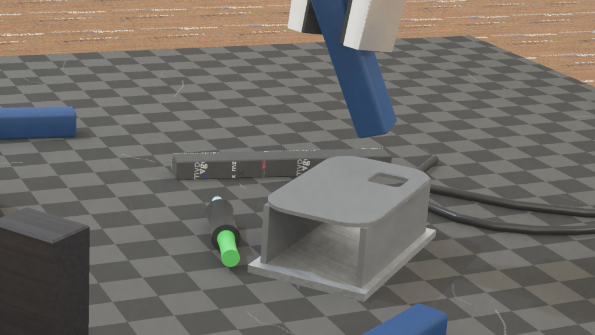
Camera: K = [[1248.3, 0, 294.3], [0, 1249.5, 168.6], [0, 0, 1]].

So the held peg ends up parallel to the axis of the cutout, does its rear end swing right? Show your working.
Bottom at (377, 129)
50 mm back along its center line: (344, 29)
If it were straight, that would be at (387, 23)
The difference has a component of 42.5 px left
At about 2.23 px/mm, that's 42.5 / 2.23 = 19.1 mm
Its rear end leans asin(19.1 / 50) = 22° that way, so its bottom points right
Answer: yes
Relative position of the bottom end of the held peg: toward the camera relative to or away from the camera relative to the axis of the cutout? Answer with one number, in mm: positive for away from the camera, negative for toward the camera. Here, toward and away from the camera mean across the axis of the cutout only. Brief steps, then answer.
Bottom at (377, 129), cutout at (388, 179)
Gap along the axis ≈ 30.6 mm
Pushed straight in, it lands at (372, 192)
Its miss has a component of 14.5 px toward the camera
Scale that way ≈ 0.69 px/mm
Offset = 14.5 / 0.69 = 21.0 mm
Answer: -21.0
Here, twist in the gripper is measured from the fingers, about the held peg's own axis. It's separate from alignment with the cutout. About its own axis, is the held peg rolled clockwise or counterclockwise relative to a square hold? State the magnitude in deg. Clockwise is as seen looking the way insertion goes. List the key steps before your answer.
Across its bottom, its midline runs from (364, 132) to (391, 127)
Square in the fingers, that would run from (367, 129) to (388, 130)
So it's rolled about 24° counterclockwise
Answer: 24 degrees counterclockwise
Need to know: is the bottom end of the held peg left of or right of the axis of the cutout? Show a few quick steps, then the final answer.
Bottom at (377, 129), cutout at (388, 179)
Gap along the axis ≈ 30.6 mm
Pushed straight in, it lands at (372, 192)
Its miss has a component of 14.7 px left
Scale that way ≈ 2.1 px/mm
Offset = 14.7 / 2.1 = 7.0 mm
Answer: left
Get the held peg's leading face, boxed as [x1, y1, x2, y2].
[358, 121, 396, 138]
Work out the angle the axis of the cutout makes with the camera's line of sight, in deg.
71
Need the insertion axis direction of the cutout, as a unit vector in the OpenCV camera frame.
[-0.06, 0.95, 0.32]
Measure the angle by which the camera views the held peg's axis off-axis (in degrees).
72
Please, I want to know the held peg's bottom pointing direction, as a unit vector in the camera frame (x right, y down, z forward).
[0.33, 0.89, 0.32]
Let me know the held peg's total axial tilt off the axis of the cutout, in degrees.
23
